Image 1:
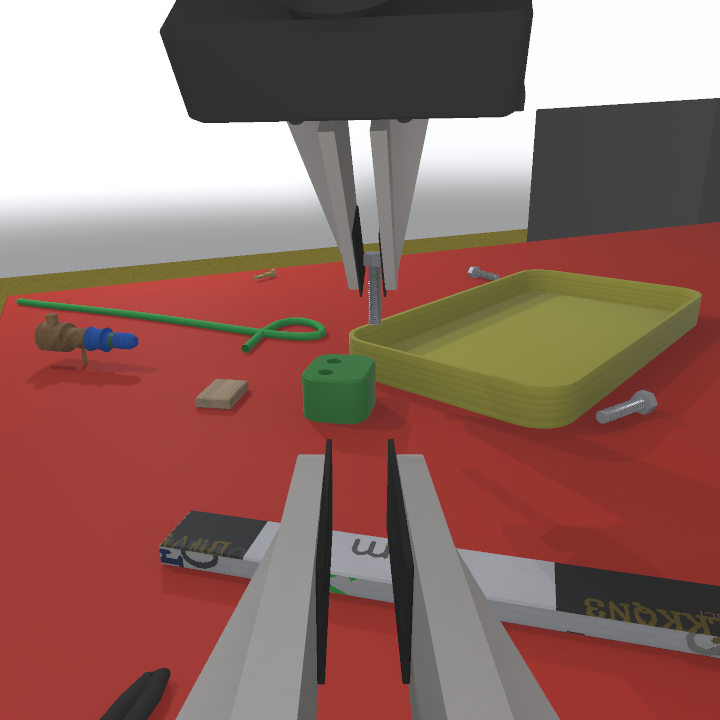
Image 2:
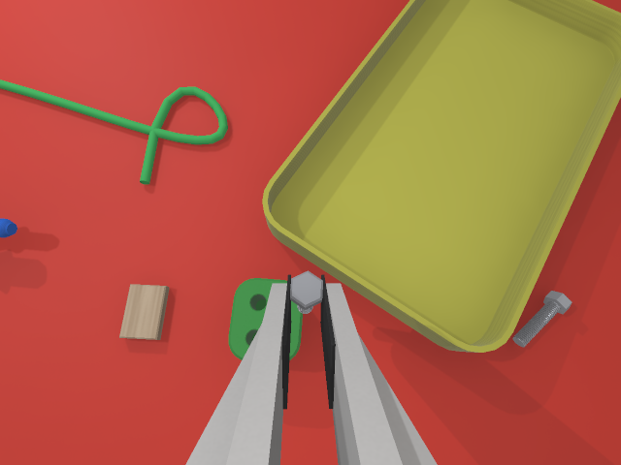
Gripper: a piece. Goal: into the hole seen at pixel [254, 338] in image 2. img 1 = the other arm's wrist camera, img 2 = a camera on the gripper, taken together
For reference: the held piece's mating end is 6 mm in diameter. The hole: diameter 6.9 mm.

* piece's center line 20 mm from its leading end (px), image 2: (306, 296)

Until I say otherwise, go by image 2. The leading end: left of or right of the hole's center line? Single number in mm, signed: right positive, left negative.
21
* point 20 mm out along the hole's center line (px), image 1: (324, 329)
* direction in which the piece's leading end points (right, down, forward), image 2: [-0.02, 0.36, 0.93]
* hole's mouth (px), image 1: (326, 371)
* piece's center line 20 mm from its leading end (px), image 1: (374, 279)
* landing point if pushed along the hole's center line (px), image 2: (304, 310)

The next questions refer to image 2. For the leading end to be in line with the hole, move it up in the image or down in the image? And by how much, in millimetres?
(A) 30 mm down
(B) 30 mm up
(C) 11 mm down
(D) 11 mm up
C

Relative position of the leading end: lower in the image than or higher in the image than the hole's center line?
higher
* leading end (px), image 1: (374, 323)
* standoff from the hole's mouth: 20 mm
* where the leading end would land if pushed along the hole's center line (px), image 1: (375, 364)

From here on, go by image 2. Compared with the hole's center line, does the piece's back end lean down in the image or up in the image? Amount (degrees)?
3° up
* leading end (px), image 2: (305, 306)
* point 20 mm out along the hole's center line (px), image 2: (247, 337)
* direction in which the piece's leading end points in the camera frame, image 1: [0.01, 0.96, 0.29]
